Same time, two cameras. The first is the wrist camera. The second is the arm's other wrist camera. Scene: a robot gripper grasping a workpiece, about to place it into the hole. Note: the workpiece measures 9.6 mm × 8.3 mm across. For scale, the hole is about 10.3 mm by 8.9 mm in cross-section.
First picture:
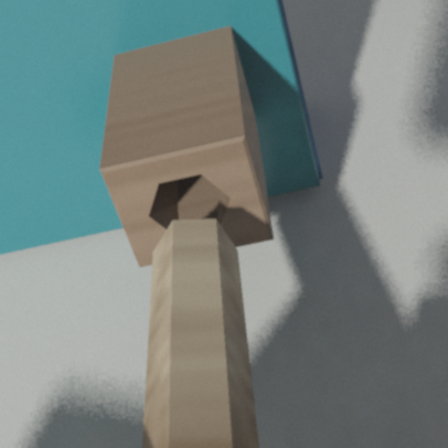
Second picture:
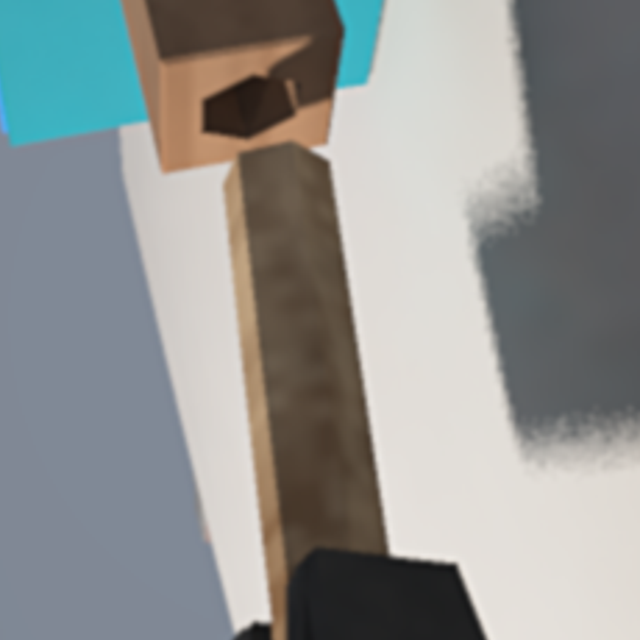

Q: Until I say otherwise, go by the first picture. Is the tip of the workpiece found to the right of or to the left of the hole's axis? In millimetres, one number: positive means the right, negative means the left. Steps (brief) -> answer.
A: Tip at (195, 251), hole at (189, 207)
Gap along the axis ≈ 7.4 mm
Pushed straight in, it lands at (194, 210)
Its miss has a component of 4.6 px to the right
Scale that way ≈ 8.28 px/mm
Offset = 4.6 / 8.28 = 0.6 mm
Answer: +0.6
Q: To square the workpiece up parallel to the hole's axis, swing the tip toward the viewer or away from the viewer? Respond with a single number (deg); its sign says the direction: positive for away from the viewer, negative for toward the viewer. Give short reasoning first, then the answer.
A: Tip at (195, 251)
20 mm back along its center line: (198, 373)
If it were straight, that would be at (199, 395)
The difference has a component of 20.1 px toward the viewer
At about 7.25 px/mm, that's 20.1 / 7.25 = 2.8 mm
Its back end leans asin(2.8 / 20) = 8° that way, so its tip points away from the viewer
Answer: -8
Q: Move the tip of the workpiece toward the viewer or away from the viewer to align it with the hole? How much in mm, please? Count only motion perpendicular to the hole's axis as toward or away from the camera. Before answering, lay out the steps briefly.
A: The first picture: tip at (195, 251), hole at (189, 207)
The second picture: tip at (276, 172), hole at (250, 108)
Let g be the gap along the axis, d the offset away from the first picture's camera, and s the offset to the right in the first picture
s ≈ 0.6 mm
In the first picture it looks 4.9 mm out along the axis: 0.63 g + 0.78 d = 4.9
In the second picture it looks 0.6 mm across the axis (right is positive): 0.91 d + 0.43 s = 0.6
Solving: g = 7.3 mm, d = 0.4 mm
Answer: toward, 0.4 mm
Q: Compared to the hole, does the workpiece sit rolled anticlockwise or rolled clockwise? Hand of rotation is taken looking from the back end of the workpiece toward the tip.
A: clockwise
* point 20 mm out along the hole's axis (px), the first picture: (192, 332)
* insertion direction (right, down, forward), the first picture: [0.01, -0.54, 0.84]
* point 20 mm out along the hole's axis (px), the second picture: (306, 302)
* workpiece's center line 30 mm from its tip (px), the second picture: (318, 496)
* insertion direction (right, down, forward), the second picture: [-0.26, -0.87, 0.42]
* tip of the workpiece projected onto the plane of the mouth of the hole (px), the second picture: (256, 104)
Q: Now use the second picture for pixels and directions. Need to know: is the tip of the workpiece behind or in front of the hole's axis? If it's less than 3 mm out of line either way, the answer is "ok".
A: ok
